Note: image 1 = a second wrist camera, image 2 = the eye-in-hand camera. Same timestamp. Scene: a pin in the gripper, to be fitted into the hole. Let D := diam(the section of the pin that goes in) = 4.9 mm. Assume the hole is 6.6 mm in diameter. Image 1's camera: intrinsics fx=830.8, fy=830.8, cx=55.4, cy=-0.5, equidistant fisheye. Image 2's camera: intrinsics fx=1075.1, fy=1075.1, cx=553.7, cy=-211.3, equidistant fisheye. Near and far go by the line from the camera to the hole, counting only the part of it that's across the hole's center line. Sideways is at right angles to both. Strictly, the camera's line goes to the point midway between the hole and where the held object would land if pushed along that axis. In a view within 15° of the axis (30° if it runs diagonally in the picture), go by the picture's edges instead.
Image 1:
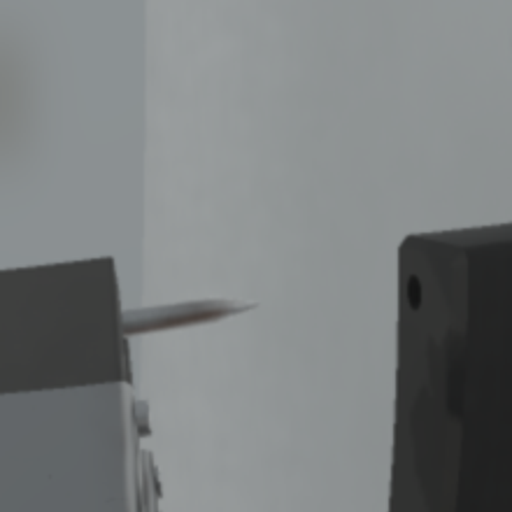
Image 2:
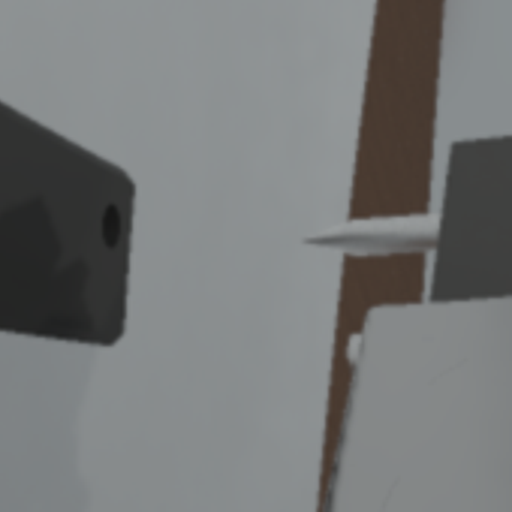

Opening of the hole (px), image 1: (414, 292)
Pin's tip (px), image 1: (259, 303)
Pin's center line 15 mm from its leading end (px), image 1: (170, 317)
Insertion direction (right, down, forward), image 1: [1.00, -0.02, -0.02]
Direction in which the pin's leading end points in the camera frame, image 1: [0.99, -0.16, -0.07]
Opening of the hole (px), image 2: (111, 226)
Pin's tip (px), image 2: (304, 241)
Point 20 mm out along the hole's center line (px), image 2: (244, 236)
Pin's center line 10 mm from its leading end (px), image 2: (374, 236)
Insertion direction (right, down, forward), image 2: [-1.00, 0.03, 0.01]
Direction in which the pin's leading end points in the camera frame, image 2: [-0.99, 0.16, 0.07]
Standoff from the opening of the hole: 28.3 mm
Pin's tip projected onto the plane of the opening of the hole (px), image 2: (113, 228)
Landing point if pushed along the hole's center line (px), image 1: (414, 288)
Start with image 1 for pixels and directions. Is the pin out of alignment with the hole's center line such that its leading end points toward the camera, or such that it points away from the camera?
Toward
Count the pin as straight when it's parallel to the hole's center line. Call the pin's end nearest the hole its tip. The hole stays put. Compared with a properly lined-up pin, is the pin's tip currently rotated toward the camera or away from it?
The tip is rotated 6° toward the camera.
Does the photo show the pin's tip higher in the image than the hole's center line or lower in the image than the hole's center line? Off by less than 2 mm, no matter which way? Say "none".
none
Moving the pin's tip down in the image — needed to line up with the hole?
Yes
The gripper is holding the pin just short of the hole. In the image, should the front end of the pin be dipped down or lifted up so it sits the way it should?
down
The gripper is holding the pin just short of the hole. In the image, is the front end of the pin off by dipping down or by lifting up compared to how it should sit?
up
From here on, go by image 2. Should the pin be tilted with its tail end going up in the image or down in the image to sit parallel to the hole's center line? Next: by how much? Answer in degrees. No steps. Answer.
5° down
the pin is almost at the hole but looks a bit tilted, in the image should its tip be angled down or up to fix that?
its tip should be angled up.
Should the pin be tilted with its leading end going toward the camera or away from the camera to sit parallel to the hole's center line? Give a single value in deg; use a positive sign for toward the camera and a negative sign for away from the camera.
+6
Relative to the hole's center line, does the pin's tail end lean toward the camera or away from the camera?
Toward
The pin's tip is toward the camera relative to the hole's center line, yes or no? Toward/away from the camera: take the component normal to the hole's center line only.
No
